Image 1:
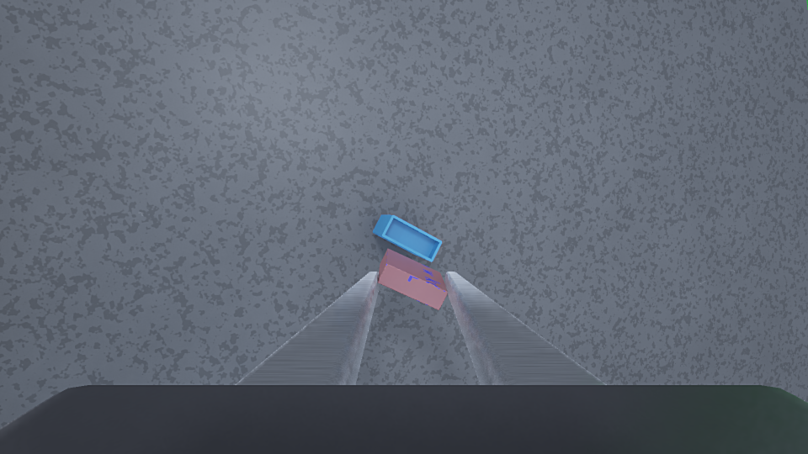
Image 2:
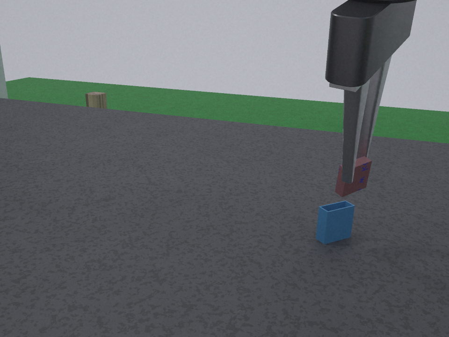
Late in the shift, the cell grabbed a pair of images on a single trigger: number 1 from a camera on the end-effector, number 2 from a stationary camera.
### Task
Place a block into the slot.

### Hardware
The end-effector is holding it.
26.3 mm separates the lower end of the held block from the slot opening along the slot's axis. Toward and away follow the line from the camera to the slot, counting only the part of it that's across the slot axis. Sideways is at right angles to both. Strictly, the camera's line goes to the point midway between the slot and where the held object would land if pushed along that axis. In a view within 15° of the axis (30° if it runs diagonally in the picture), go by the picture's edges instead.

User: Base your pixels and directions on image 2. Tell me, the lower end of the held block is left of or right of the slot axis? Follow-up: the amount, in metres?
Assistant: Right, 0.0119 m
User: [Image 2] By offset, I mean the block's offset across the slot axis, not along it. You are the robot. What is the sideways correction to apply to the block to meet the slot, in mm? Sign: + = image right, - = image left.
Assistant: -11.9 mm
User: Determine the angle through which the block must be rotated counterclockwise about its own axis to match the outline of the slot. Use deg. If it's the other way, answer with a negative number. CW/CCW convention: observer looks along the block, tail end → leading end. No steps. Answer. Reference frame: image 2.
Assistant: -3
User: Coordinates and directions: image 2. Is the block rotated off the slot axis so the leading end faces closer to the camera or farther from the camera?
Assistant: Farther
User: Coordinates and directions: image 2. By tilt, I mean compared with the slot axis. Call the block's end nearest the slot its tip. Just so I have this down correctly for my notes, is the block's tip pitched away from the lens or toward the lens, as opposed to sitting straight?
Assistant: Away
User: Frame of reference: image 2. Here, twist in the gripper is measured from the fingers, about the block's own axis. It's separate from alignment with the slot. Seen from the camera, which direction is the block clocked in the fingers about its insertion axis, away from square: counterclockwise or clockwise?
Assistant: clockwise
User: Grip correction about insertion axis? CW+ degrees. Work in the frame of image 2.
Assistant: -26°
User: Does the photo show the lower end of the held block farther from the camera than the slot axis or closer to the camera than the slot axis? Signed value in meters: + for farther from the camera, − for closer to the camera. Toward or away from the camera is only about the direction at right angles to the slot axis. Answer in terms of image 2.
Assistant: -0.0130
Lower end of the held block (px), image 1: (410, 268)
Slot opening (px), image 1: (412, 238)
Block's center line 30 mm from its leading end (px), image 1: (412, 284)
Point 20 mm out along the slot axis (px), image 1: (421, 241)
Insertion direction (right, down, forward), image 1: [-0.25, -0.04, 0.97]
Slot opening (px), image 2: (337, 206)
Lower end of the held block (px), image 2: (350, 189)
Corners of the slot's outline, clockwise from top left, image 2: (320, 206), (345, 201), (353, 205), (328, 211)
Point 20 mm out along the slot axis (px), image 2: (338, 189)
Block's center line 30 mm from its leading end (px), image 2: (355, 166)
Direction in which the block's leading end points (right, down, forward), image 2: [0.00, 0.83, 0.56]
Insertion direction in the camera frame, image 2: [-0.02, 0.94, 0.34]
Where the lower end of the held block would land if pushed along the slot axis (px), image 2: (347, 212)
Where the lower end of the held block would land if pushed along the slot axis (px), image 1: (399, 262)
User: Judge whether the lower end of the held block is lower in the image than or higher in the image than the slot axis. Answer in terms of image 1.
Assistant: Lower
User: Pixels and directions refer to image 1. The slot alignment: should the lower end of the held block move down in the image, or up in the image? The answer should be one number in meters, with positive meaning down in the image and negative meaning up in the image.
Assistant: -0.0175
